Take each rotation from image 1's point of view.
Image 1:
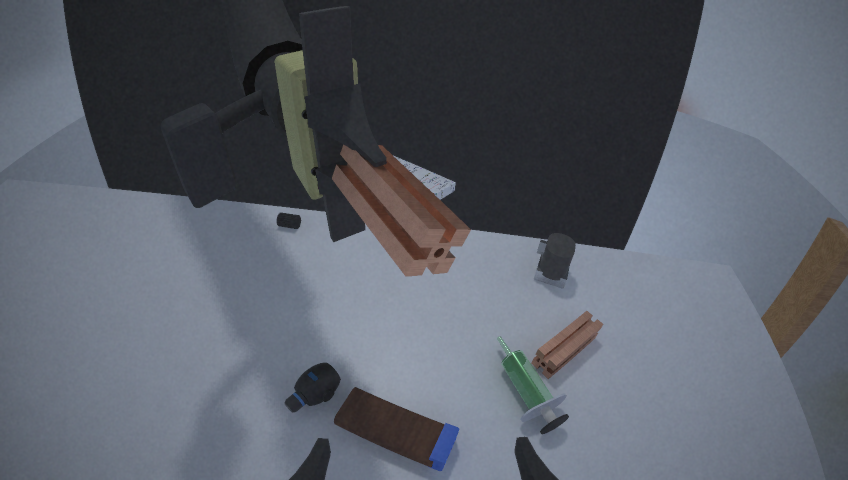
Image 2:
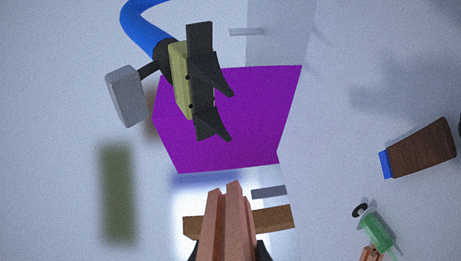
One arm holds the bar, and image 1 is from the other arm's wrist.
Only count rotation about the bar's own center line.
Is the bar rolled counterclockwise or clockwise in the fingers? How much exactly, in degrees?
clockwise, 26°
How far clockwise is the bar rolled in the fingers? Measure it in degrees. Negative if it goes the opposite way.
+26
